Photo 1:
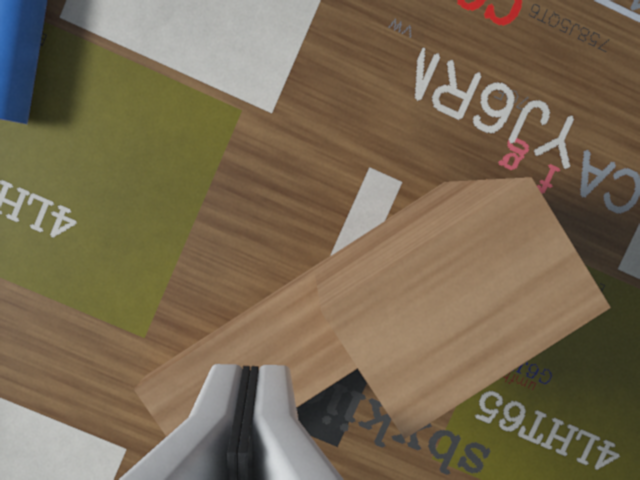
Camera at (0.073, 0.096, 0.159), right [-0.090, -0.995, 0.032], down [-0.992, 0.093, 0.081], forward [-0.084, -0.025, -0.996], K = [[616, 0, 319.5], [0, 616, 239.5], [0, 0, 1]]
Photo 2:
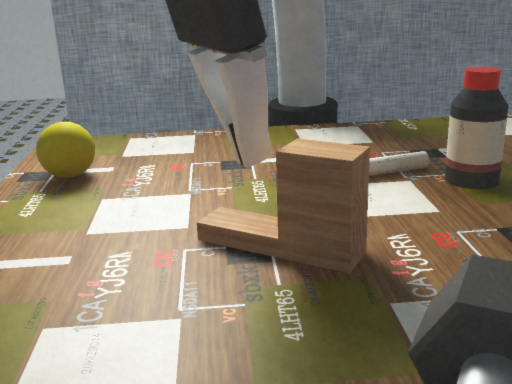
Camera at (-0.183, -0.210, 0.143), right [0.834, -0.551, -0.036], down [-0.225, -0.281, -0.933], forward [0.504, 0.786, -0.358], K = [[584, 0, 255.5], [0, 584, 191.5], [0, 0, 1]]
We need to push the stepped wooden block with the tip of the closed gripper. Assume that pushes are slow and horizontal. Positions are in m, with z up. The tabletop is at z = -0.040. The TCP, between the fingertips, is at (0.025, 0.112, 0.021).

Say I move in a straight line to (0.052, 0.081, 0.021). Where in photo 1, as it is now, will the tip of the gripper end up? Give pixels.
(376, 273)

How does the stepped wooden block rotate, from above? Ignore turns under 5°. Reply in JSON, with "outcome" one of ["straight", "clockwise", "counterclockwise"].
{"outcome": "clockwise"}

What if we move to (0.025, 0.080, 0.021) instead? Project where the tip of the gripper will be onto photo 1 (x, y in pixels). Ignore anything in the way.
(390, 392)
